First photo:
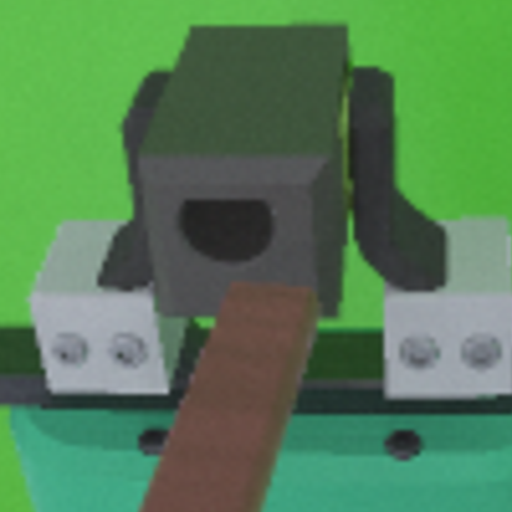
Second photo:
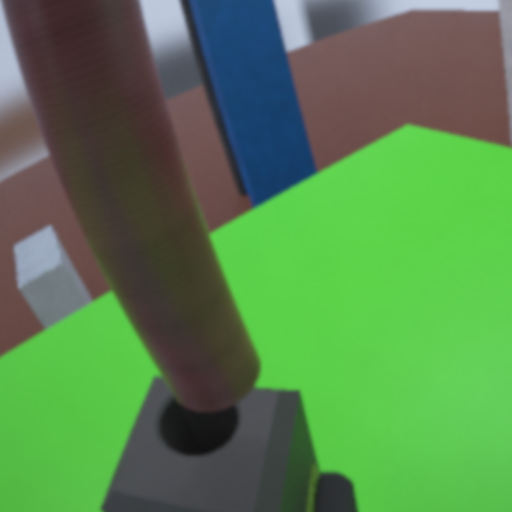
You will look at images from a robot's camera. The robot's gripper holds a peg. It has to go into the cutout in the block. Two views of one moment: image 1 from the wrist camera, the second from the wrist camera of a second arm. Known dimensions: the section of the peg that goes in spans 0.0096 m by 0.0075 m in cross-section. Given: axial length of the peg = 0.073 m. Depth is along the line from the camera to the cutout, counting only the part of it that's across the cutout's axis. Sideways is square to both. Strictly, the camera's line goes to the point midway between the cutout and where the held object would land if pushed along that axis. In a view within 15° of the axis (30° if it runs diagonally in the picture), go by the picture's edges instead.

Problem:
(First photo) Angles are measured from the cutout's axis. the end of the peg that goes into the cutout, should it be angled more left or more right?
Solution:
left
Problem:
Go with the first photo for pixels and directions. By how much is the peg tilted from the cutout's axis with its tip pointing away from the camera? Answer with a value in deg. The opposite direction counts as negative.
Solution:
-2
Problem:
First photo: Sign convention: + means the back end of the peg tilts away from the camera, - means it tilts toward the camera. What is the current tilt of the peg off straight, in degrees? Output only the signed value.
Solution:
+2
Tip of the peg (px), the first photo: [273, 306]
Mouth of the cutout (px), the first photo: [227, 226]
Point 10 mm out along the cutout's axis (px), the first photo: [213, 280]
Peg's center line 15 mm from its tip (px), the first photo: [238, 405]
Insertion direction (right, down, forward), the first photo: [0.00, -0.47, 0.88]
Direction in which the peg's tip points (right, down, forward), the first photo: [0.12, -0.48, 0.87]
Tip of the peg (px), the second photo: [215, 373]
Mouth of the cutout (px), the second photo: [197, 418]
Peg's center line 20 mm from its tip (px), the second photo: [133, 199]
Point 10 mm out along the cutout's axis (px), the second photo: [171, 365]
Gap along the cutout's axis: 11.9 mm
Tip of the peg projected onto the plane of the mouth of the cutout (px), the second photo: [241, 437]
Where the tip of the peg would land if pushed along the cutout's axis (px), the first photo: [284, 240]
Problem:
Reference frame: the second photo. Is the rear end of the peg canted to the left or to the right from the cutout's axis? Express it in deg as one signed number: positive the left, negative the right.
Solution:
+6
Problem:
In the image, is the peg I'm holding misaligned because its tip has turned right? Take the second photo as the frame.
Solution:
Yes
